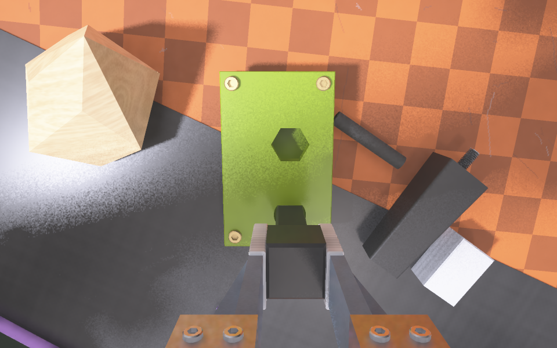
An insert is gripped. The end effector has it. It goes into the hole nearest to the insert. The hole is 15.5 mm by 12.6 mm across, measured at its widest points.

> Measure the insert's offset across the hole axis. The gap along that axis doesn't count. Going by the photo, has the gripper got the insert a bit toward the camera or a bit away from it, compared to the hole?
A bit toward the camera, 1 mm.
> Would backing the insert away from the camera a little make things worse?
No
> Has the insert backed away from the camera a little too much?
No
